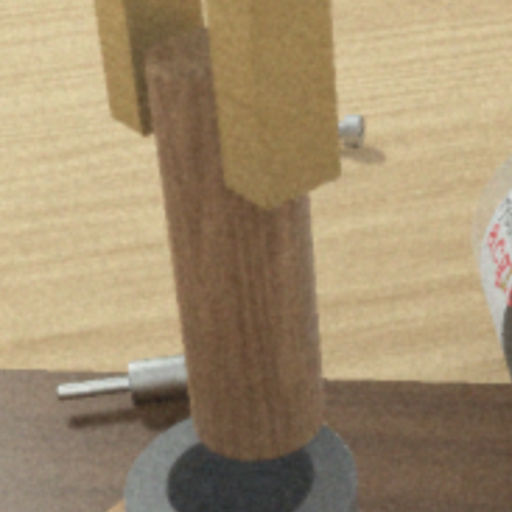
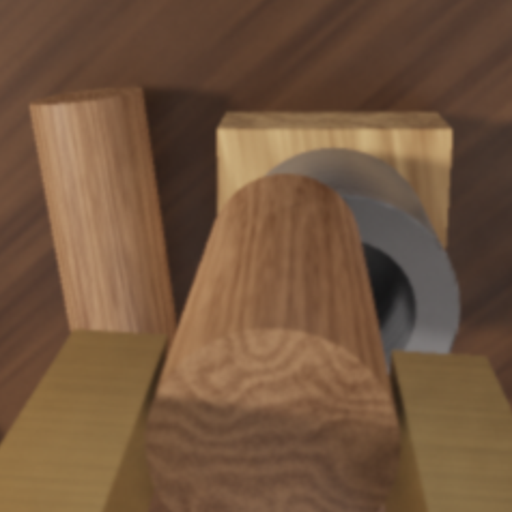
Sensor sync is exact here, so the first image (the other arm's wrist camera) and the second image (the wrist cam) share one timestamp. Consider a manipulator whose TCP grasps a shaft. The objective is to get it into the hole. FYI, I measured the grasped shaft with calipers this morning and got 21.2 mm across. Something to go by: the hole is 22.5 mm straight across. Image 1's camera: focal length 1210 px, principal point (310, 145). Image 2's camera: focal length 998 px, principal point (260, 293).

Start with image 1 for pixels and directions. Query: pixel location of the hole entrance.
(240, 478)

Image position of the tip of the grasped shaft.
(259, 415)

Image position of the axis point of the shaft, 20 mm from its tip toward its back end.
(248, 311)

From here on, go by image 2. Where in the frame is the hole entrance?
(339, 313)

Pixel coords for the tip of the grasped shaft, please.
(285, 246)

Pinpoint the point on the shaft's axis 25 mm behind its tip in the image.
(281, 302)

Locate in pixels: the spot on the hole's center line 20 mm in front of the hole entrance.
(344, 364)

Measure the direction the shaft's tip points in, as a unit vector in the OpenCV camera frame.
[0.04, -0.31, 0.95]

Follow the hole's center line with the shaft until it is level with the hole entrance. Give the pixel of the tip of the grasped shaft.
(285, 243)

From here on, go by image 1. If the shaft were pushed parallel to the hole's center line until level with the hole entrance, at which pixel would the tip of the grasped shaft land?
(260, 421)

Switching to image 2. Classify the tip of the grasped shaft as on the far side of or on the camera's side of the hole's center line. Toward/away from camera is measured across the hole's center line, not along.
Camera's side

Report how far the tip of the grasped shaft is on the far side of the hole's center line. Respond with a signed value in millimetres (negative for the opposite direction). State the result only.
-10.8

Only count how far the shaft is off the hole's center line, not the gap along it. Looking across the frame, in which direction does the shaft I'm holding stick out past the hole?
To the left.
